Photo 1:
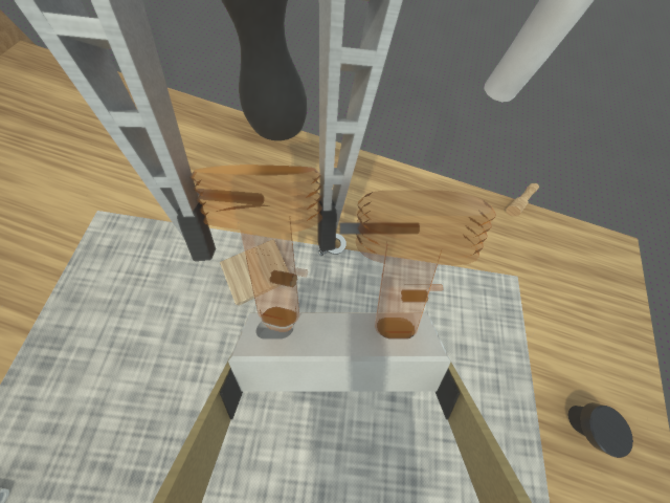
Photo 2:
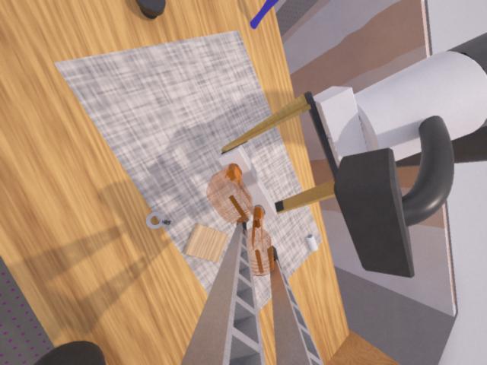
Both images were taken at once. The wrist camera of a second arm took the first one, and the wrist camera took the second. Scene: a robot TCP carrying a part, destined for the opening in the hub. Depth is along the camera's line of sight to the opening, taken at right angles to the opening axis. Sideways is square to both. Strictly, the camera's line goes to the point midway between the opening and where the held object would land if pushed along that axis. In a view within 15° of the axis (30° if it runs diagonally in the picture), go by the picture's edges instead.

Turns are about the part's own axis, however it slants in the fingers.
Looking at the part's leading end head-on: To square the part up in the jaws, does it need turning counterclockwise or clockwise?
clockwise
